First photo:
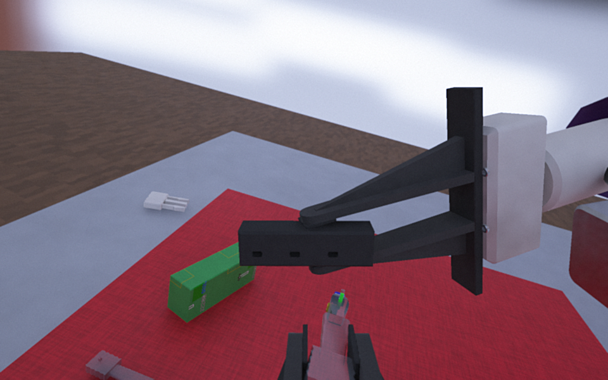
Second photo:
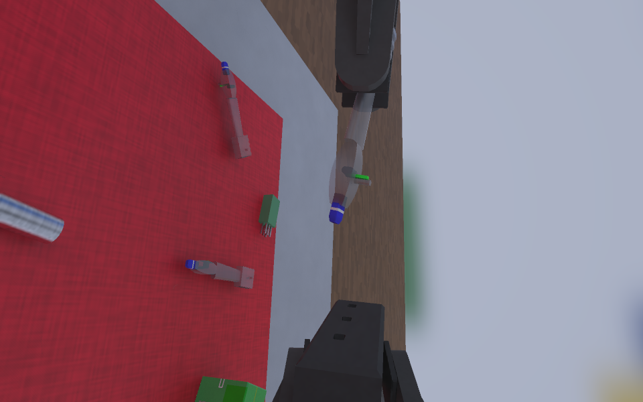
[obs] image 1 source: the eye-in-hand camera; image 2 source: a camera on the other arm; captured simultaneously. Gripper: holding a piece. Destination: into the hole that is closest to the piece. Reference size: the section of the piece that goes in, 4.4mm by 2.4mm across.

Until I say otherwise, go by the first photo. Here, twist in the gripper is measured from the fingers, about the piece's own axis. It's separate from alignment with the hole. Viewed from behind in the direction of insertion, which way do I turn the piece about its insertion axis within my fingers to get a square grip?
Anticlockwise

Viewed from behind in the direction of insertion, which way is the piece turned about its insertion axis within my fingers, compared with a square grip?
Clockwise

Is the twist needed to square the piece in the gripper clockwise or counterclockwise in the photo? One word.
counterclockwise

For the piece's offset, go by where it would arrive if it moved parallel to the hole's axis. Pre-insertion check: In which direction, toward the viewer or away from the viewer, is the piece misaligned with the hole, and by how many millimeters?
Away from the viewer, 3 mm

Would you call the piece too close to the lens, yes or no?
No

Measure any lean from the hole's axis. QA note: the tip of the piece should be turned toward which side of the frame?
Left

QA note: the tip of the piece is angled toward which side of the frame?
Right

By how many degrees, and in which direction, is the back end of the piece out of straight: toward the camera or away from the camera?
10°, toward the camera

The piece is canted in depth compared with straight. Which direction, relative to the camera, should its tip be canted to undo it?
Toward the camera

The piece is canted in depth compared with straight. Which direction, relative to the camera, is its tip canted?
Away from the camera

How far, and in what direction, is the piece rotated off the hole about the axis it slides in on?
15 degrees clockwise

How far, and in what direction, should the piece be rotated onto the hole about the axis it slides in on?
15 degrees counterclockwise
